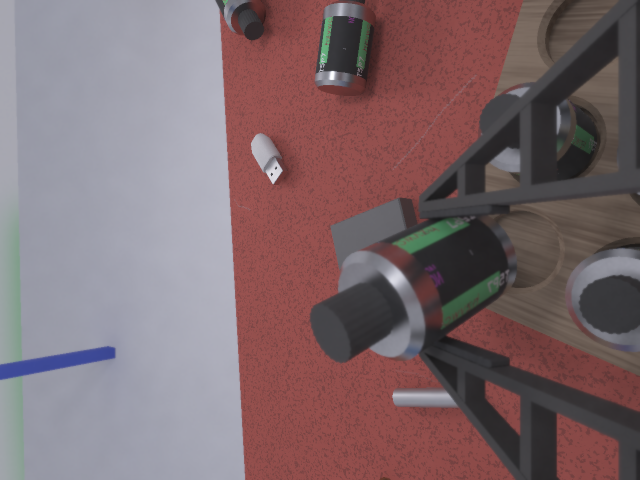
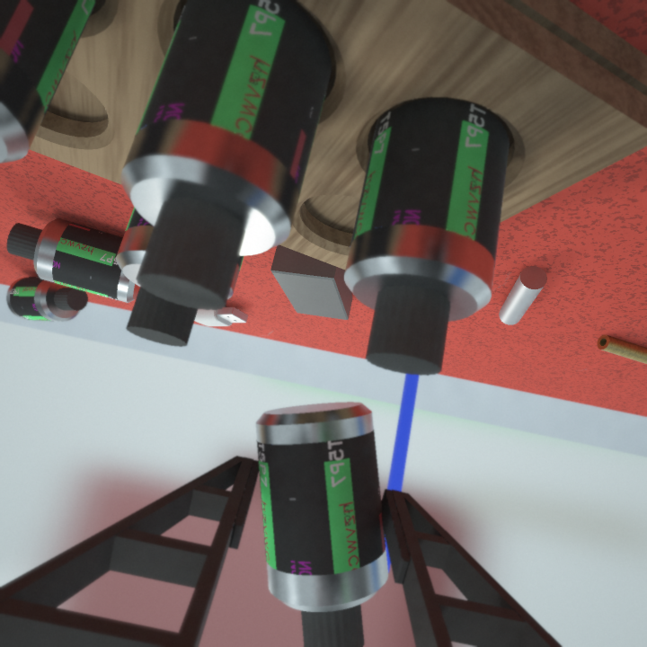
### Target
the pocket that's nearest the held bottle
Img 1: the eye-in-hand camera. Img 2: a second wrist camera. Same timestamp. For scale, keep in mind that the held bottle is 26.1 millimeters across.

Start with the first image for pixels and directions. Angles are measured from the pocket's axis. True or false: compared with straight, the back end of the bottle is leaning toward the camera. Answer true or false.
false

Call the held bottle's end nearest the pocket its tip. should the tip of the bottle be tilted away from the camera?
yes

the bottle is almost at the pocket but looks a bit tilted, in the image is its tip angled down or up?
its tip is angled up.

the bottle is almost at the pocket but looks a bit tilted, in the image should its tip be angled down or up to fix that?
its tip should be angled down.

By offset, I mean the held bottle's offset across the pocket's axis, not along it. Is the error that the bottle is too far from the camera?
No
